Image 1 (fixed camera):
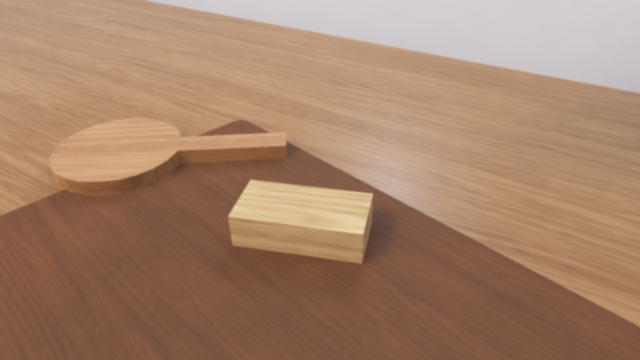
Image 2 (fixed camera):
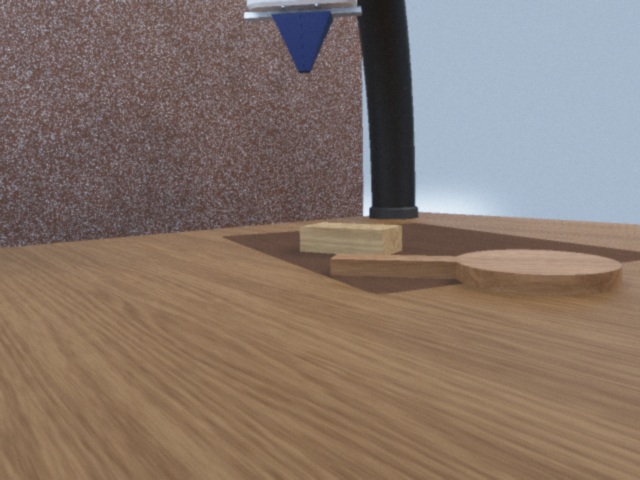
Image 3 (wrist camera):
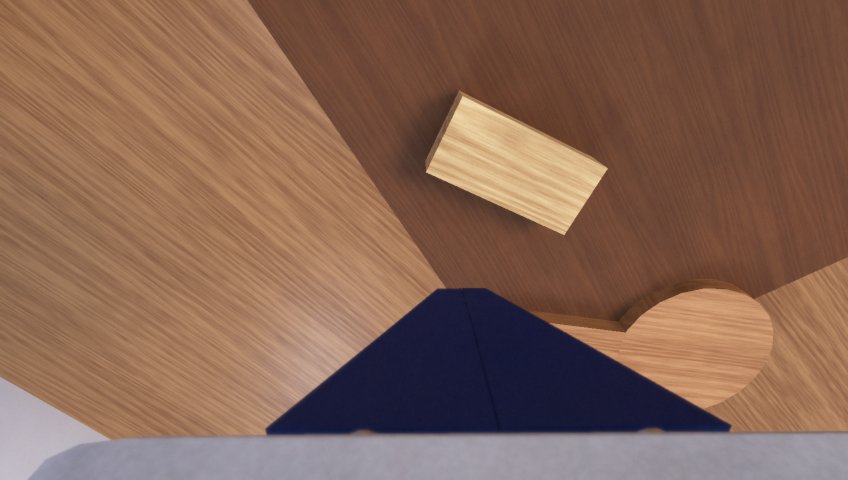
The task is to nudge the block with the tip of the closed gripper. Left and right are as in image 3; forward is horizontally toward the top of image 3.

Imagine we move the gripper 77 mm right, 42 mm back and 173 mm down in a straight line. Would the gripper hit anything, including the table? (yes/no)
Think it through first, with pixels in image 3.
Path of the gripper's tip: [460, 304] to [556, 213]
Height above the table: 191 mm to 18 mm
After 185 mm, a finger hits the block at [555, 209].
Answer: yes
